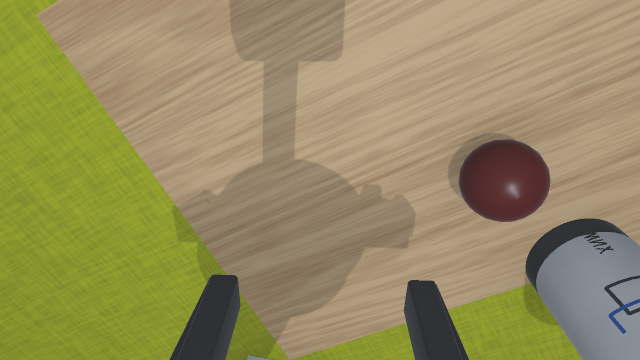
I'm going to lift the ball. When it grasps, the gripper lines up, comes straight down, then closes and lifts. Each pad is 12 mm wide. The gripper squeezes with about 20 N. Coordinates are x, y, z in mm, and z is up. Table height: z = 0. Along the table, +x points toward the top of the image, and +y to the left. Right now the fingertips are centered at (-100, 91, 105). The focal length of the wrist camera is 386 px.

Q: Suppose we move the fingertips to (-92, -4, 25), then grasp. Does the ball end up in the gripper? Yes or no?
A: Yes
